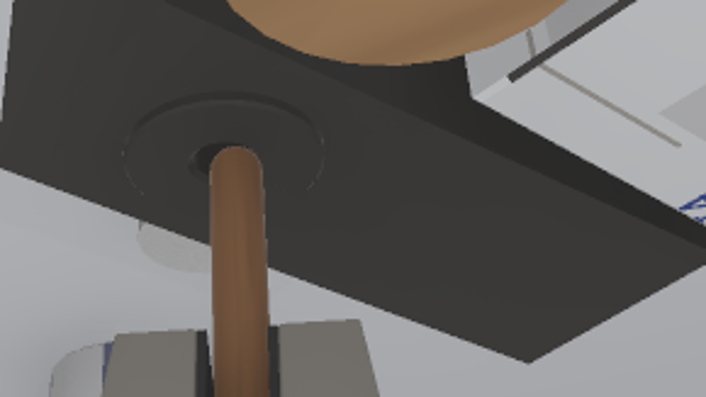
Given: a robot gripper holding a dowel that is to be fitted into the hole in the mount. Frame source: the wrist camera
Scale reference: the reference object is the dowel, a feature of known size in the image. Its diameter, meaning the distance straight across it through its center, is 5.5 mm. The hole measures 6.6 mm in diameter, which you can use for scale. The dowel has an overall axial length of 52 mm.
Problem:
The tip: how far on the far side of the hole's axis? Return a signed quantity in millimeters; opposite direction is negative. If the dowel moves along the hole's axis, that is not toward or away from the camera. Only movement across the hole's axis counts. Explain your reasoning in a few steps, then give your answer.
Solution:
Tip at (235, 151), hole at (224, 164)
Gap along the axis ≈ 0.9 mm
Pushed straight in, it lands at (235, 144)
Its miss has a component of 19.4 px closer to the camera
Scale that way ≈ 5.53 px/mm
Offset = 19.4 / 5.53 = 3.5 mm
Final answer: -3.5
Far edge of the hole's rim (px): (224, 181)
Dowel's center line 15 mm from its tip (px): (239, 277)
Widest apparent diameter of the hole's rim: 62 px
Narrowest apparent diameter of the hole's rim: 36 px
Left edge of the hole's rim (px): (193, 165)
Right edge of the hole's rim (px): (255, 163)
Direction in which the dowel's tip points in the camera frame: [-0.03, -0.73, 0.68]
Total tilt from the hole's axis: 0°
